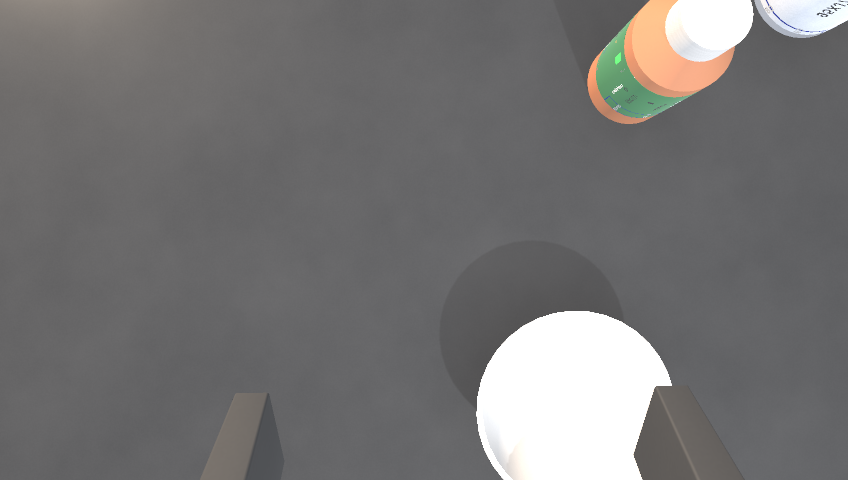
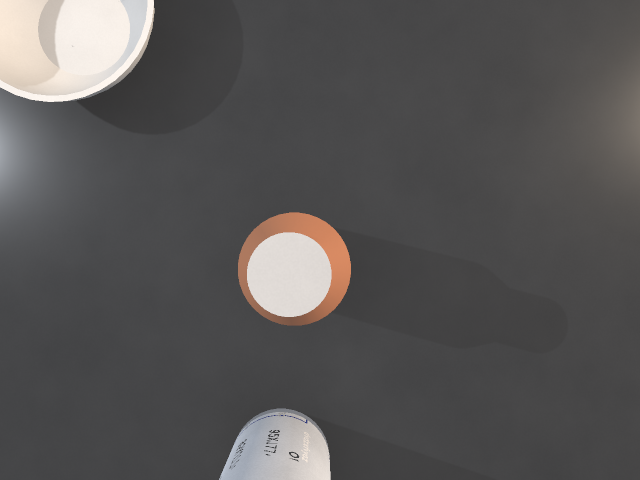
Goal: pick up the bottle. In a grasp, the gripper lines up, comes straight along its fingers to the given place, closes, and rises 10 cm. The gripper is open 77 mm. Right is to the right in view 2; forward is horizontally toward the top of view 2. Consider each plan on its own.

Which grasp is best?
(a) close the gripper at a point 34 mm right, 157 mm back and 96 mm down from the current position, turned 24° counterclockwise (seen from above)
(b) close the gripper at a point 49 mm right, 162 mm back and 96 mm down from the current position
(b)

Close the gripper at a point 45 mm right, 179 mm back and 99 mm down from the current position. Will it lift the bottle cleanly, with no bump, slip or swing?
Yes

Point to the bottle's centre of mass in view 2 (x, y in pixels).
(297, 265)

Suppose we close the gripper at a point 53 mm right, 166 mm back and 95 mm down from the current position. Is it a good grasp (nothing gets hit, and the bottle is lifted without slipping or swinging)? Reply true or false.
true

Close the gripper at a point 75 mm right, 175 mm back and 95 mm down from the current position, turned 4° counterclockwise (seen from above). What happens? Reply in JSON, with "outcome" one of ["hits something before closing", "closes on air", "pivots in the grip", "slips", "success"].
{"outcome": "closes on air"}

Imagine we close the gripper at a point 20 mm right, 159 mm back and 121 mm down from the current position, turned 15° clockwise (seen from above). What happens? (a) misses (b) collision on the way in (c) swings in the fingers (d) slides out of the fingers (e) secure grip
d

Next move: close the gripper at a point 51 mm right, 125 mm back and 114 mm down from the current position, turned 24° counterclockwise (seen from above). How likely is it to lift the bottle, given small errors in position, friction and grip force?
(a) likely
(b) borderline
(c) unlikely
c

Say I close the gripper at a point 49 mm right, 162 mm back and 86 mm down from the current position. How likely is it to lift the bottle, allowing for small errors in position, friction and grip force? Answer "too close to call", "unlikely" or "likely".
unlikely

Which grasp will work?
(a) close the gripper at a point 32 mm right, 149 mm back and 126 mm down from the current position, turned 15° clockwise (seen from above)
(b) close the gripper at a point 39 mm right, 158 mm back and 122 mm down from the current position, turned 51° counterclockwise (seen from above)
(b)
